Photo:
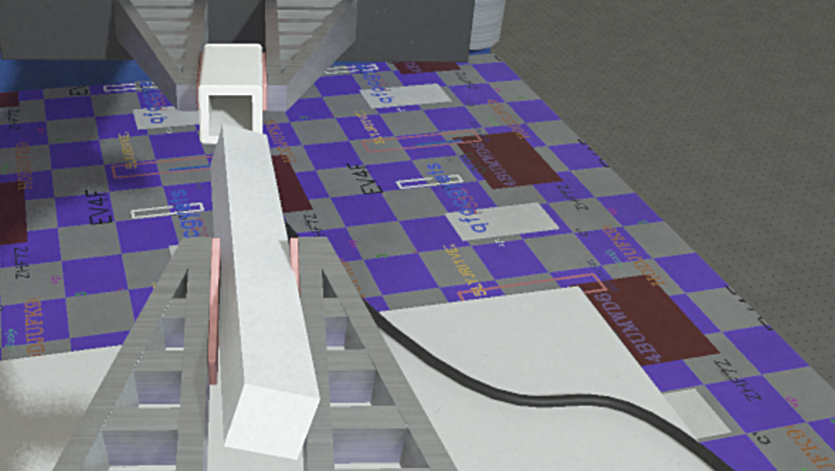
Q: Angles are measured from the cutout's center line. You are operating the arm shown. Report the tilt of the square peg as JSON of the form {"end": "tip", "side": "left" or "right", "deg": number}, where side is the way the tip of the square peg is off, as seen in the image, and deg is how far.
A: {"end": "tip", "side": "left", "deg": 3}
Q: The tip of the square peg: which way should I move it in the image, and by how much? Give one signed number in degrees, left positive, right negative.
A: -3°
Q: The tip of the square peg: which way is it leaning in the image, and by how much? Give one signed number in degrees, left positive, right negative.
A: 3°
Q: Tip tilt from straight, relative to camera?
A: 4° away from the camera.
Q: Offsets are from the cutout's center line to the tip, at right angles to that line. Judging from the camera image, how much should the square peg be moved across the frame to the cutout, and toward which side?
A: 2 mm toward the left
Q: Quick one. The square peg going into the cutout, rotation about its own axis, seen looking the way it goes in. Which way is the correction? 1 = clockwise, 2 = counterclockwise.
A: 2
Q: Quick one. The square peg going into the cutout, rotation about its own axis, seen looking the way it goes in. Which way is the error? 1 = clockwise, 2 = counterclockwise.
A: 1
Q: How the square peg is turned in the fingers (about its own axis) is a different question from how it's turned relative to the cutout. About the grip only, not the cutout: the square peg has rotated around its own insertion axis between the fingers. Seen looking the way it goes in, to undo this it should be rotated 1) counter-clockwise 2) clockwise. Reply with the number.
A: 1
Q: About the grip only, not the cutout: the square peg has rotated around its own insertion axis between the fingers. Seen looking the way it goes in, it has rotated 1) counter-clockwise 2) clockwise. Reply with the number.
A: 2
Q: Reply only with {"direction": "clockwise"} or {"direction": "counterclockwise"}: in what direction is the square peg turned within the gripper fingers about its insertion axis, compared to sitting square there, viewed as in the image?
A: {"direction": "clockwise"}
